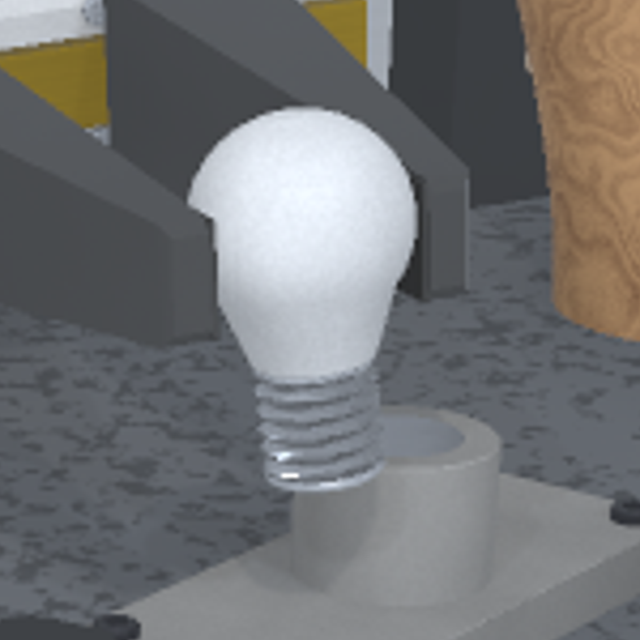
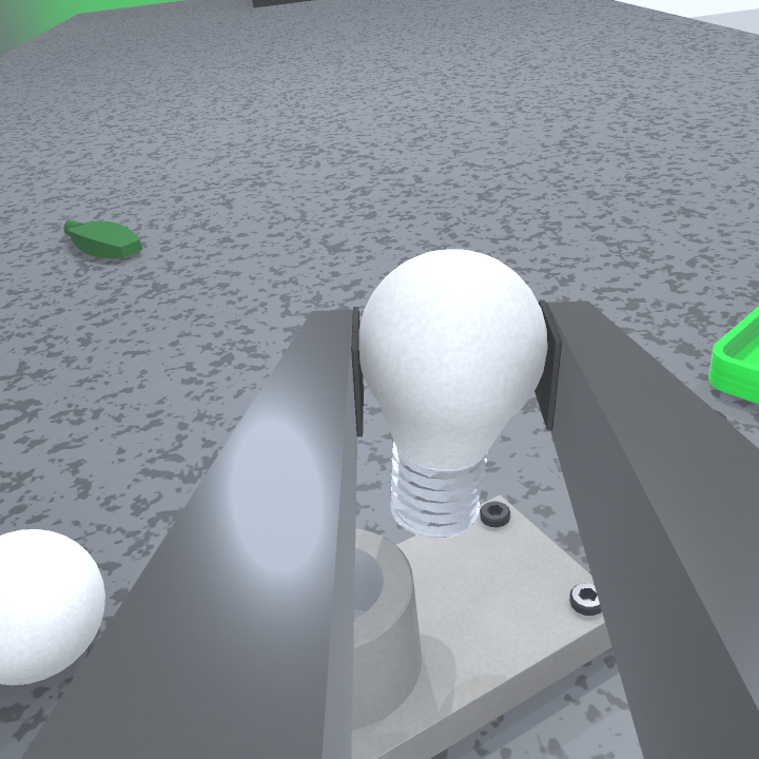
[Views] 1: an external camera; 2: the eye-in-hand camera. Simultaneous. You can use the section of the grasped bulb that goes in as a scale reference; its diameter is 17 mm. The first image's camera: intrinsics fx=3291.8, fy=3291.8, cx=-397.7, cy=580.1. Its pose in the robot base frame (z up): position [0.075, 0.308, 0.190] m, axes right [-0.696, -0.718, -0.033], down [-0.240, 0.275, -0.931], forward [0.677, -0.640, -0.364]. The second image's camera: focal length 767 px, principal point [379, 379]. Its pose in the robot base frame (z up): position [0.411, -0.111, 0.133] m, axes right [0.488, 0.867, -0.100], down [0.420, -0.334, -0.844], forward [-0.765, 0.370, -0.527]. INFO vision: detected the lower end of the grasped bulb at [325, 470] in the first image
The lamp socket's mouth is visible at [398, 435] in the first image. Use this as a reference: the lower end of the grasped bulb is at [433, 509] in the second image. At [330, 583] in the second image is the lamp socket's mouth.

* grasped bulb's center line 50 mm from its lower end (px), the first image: [289, 121]
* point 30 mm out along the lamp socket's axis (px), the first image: [410, 232]
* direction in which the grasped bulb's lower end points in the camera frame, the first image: [0.18, 0.91, 0.37]
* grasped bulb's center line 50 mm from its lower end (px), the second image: [460, 264]
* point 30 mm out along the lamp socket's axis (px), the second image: [304, 445]
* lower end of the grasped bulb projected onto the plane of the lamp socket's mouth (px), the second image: [434, 516]
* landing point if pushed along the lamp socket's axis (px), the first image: [324, 483]
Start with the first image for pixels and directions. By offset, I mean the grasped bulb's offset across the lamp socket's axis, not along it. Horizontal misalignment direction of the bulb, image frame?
left
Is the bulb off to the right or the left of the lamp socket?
It's off to the left.
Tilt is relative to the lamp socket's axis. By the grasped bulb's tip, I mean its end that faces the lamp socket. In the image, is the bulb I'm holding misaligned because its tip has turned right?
Yes
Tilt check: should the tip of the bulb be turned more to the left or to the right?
left
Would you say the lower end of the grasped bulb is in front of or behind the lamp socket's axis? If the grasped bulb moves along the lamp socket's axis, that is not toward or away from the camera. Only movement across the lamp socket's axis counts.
in front
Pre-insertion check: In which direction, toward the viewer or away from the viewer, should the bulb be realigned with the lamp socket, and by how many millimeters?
Away from the viewer, 22.0 mm
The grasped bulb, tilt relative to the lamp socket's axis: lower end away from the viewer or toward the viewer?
away
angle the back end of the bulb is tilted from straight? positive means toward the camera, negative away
+3°
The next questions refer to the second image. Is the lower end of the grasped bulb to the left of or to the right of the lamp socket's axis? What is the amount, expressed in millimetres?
right, 20.1 mm
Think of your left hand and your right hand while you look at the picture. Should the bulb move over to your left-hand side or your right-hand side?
It should move over to the left-hand side.
